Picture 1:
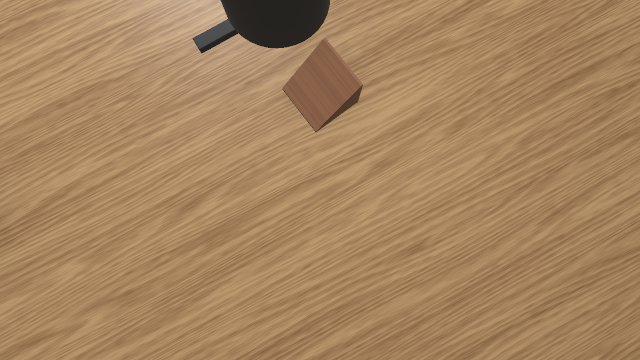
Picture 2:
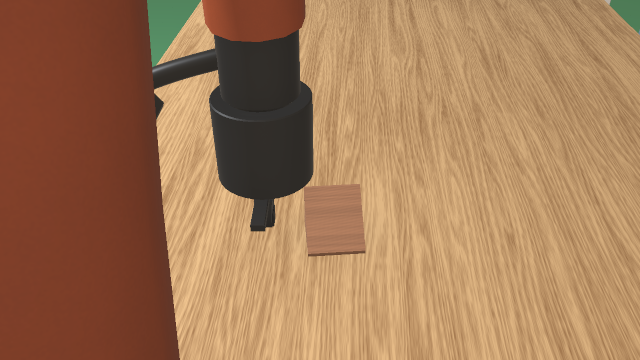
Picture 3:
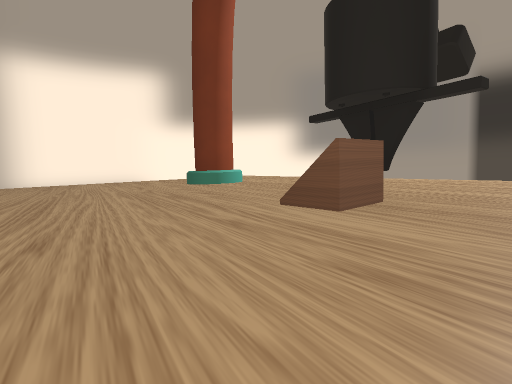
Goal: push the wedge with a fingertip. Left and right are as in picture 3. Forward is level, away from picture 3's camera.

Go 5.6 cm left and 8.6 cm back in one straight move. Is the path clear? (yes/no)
no
